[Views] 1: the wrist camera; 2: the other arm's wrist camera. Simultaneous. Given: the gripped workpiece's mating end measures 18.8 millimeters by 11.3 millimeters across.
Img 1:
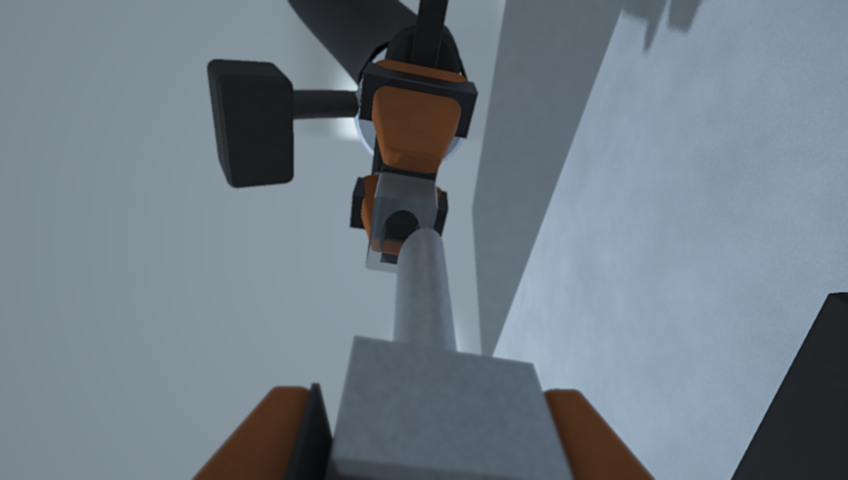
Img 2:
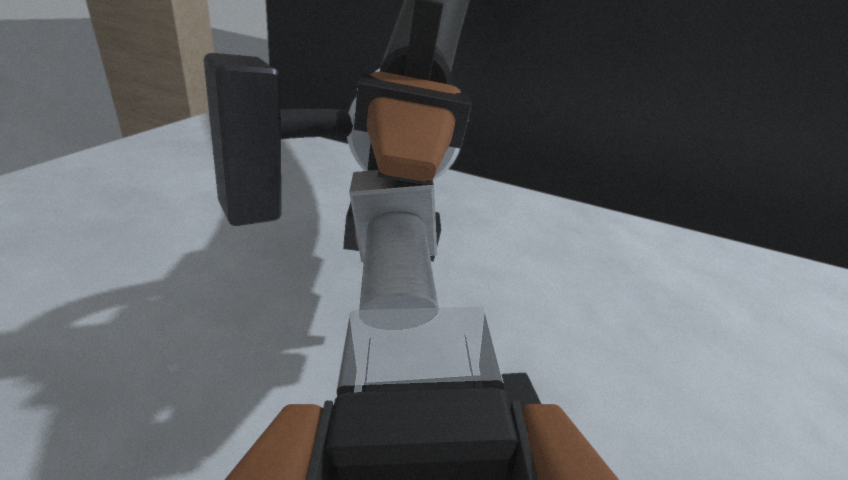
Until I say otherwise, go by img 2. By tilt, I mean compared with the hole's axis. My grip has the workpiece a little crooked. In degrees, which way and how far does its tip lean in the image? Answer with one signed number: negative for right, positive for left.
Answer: -2°
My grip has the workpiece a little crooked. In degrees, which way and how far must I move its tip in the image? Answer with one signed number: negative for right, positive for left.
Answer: 2°
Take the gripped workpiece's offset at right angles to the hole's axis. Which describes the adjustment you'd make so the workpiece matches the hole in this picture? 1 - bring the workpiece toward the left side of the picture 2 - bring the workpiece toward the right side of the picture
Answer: 2
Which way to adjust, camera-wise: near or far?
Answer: Near.
